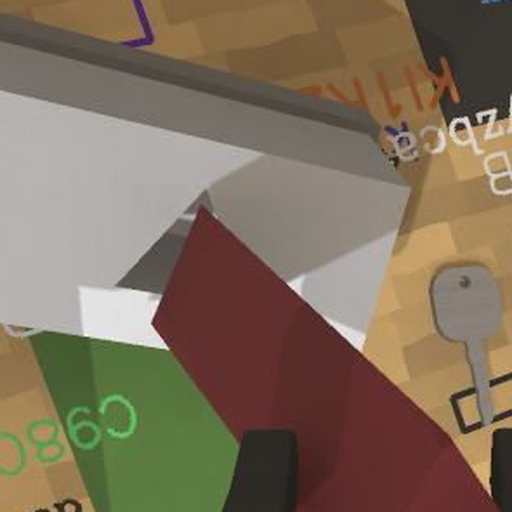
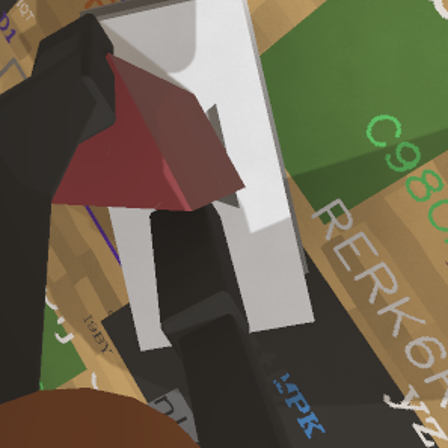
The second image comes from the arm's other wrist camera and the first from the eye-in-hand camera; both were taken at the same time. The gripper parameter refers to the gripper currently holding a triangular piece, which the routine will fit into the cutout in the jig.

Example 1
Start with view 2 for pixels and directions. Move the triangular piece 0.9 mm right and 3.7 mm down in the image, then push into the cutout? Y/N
No. Tilt the triangular piece's rear end 7 degrees right and 12 degrees down in the image, pivoting on its leading end. Turn it 17 degrees clockwise, as seen from its rear end. Then make that move, and push it straight in.

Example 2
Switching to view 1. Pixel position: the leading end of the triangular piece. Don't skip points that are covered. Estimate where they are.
(209, 276)

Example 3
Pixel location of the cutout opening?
(190, 262)

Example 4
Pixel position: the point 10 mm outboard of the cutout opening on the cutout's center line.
(193, 279)

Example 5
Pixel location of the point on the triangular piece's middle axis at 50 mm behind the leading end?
(291, 365)

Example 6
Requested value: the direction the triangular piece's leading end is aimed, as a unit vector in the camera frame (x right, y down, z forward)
[-0.48, -0.48, 0.74]

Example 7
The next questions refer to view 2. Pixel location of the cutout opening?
(197, 161)

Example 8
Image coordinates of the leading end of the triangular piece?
(193, 154)

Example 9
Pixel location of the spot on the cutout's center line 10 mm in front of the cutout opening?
(196, 169)

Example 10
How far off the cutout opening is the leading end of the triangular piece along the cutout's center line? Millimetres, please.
6.7 mm

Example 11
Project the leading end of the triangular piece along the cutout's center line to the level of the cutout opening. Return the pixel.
(194, 149)

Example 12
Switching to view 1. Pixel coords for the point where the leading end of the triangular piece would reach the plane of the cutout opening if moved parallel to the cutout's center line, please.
(206, 265)
